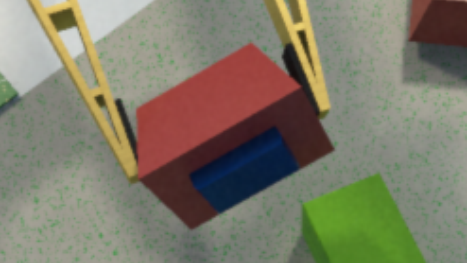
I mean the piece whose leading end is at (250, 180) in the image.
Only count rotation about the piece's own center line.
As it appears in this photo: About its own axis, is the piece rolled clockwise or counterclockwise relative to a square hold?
counterclockwise
